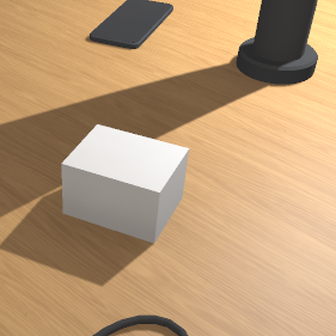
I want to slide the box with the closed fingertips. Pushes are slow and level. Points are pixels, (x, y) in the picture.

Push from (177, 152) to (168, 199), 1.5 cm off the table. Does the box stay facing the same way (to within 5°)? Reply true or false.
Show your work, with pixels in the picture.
In the picture, it goes mostly down.
The center of mass is at (124, 181). Projected to the push's height, it's at (124, 192).
The push's line passes right of the center of mass.
Pushing down, right of the center of mass, turns it clockwise.
Answer: false
